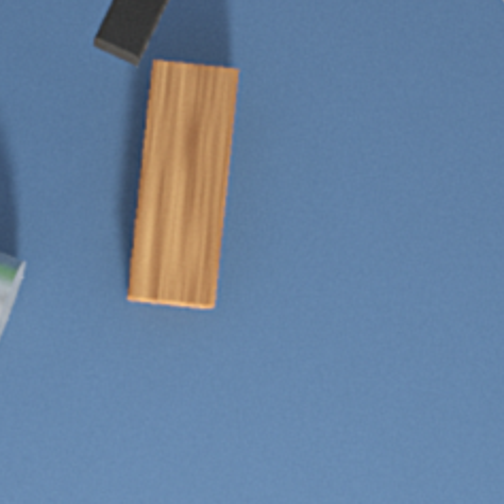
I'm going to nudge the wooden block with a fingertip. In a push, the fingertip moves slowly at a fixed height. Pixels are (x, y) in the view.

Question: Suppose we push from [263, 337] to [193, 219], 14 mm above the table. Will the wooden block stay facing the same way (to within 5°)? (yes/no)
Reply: no
